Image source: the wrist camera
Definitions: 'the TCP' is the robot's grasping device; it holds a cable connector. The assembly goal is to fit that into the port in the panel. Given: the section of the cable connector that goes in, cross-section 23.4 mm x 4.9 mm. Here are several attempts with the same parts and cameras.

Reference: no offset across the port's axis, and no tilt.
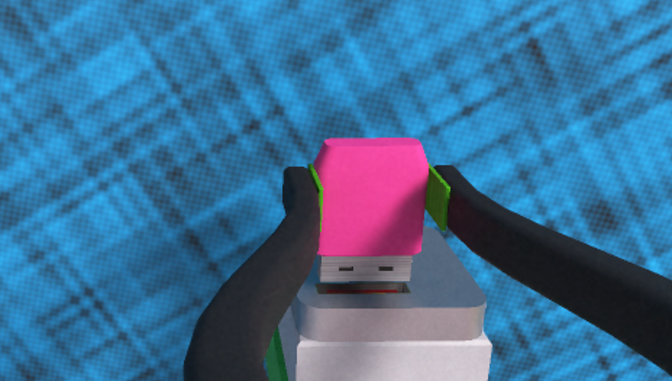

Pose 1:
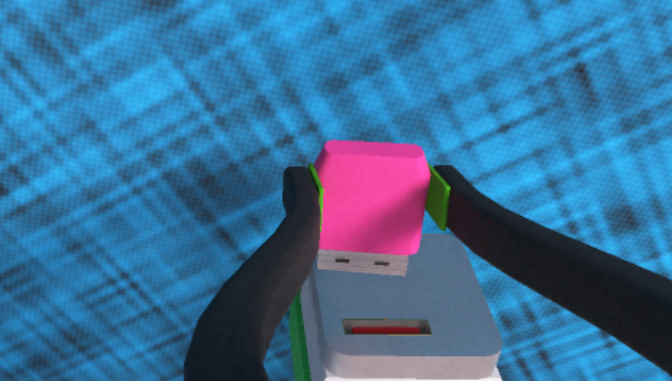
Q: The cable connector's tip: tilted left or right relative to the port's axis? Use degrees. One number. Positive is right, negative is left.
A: 1.7
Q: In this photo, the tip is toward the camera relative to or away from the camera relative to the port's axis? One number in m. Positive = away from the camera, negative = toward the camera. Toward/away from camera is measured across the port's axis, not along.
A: 0.000
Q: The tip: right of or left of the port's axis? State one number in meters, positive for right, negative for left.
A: -0.010
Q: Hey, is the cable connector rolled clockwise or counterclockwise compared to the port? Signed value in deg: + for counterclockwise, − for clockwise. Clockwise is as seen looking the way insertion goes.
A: -7.9

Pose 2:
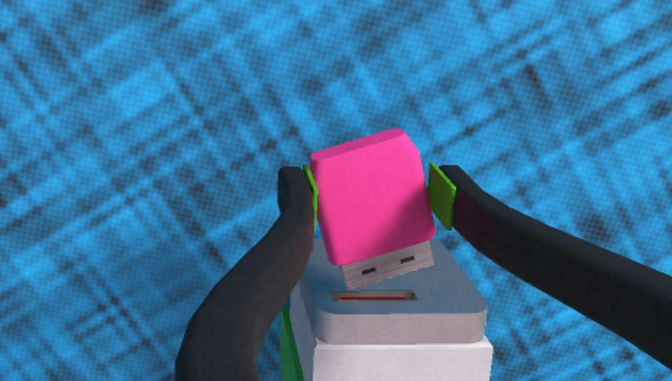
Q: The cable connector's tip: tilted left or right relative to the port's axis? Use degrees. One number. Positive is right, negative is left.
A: 15.1
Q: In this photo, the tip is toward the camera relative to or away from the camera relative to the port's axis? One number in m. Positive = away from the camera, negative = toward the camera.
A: -0.014
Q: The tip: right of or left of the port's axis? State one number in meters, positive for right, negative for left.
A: 0.004
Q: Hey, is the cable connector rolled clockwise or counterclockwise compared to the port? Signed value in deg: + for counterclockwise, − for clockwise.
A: 3.3

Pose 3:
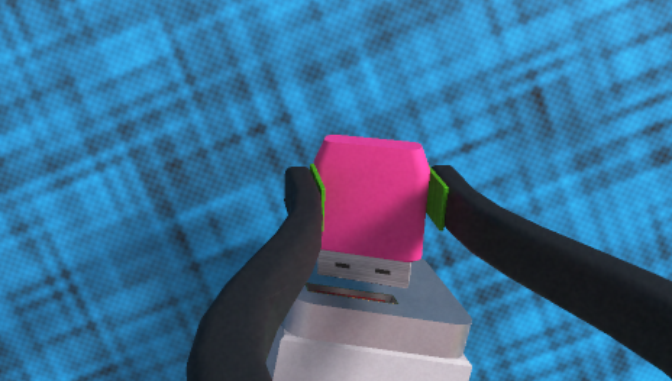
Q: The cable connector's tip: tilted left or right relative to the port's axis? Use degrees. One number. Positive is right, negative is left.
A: 7.6
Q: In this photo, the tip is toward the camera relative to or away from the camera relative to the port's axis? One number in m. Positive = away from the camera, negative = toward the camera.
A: 0.001
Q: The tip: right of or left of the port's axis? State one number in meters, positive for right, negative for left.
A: 0.002
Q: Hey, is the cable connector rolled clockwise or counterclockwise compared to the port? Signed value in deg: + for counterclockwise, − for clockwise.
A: -20.6
